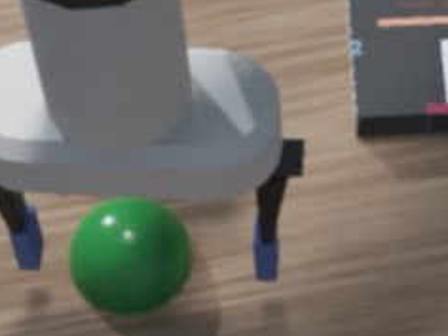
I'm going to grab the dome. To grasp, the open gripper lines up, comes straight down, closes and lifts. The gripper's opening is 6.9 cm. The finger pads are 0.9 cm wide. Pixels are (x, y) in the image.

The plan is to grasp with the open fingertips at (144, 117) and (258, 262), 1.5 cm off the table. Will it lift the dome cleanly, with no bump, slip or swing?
No
